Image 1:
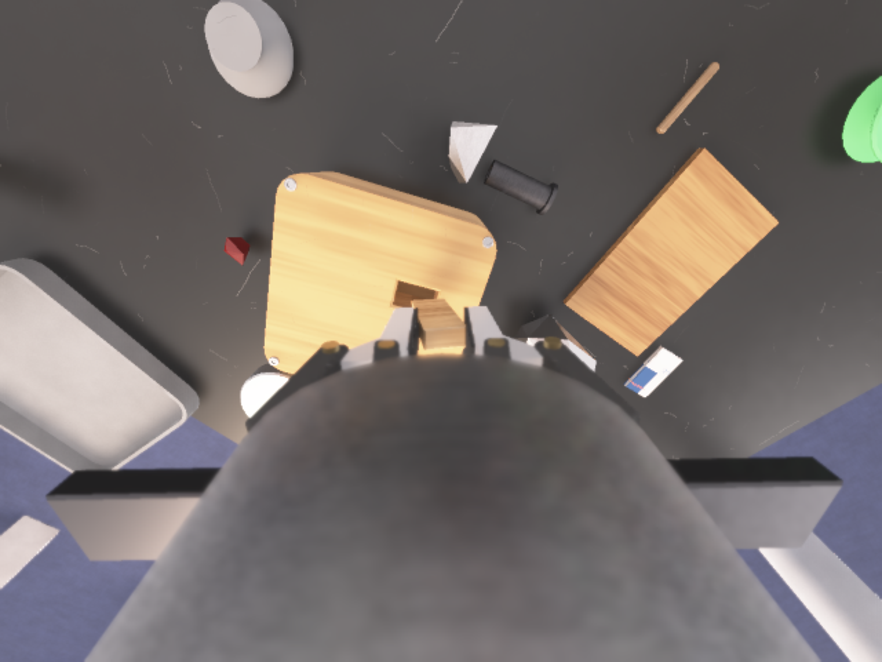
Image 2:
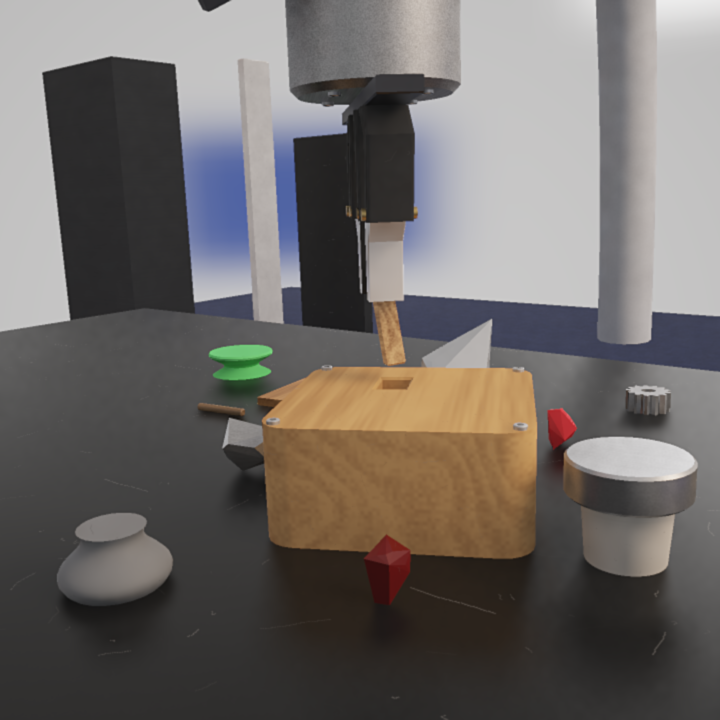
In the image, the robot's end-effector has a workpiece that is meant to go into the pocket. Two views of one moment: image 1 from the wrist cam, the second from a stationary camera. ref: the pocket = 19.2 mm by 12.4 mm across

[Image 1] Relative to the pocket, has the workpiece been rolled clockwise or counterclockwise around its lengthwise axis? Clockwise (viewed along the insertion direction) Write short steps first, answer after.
Across its tip, its midline runs from (413, 308) to (442, 306)
Matched to the pocket, that would run from (413, 304) to (441, 310)
So it's rolled about 17° counterclockwise
So: Counterclockwise
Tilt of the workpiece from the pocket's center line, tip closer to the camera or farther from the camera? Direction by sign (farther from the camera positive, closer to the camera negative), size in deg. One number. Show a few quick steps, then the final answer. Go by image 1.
Tip at (427, 307)
30 mm back along its center line: (439, 327)
If it were straight, that would be at (425, 337)
The difference has a component of 10.8 px closer to the camera
At about 2.47 px/mm, that's 10.8 / 2.47 = 4.4 mm
Its rear end leans asin(4.4 / 30) = 8° that way, so its tip points farther from the camera
So: 8
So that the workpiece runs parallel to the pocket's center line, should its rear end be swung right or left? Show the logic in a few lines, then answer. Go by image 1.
Tip at (427, 307)
30 mm back along its center line: (439, 327)
If it were straight, that would be at (425, 337)
The difference has a component of 12.0 px right
At about 2.73 px/mm, that's 12.0 / 2.73 = 4.4 mm
Its rear end leans asin(4.4 / 30) = 8° that way, so its tip points left
So: Left
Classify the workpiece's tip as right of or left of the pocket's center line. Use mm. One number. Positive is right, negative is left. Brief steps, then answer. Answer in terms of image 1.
Tip at (427, 307), pocket at (415, 298)
Gap along the axis ≈ 6.7 mm
Pushed straight in, it lands at (428, 301)
Its miss has a component of 13.1 px right
Scale that way ≈ 2.17 px/mm
Offset = 13.1 / 2.17 = 6.0 mm
So: 6.0
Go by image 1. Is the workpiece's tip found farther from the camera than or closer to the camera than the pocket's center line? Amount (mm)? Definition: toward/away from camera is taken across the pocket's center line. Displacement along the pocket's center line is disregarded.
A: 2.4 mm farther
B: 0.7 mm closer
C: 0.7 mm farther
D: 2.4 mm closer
C
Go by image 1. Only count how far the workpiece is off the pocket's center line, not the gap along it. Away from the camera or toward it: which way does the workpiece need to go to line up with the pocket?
toward
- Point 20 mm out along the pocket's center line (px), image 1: (412, 315)
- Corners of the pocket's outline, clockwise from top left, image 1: (398, 280), (439, 291), (432, 315), (392, 305)
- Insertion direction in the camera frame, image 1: [-0.01, -0.43, 0.90]
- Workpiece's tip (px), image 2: (394, 363)
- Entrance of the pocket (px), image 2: (393, 383)
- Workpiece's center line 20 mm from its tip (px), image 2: (386, 316)
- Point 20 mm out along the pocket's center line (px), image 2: (392, 335)
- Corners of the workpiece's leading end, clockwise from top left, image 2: (385, 364), (399, 361), (404, 363), (389, 366)
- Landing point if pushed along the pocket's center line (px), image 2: (395, 379)
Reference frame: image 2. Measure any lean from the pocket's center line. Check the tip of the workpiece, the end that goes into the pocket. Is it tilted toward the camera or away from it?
Toward the camera
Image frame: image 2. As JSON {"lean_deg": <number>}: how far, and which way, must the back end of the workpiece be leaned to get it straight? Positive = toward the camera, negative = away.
{"lean_deg": 9}
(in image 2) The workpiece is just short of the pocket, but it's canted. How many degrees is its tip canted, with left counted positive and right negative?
-8°
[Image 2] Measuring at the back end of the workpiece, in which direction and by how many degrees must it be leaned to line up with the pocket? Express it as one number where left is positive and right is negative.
-8°
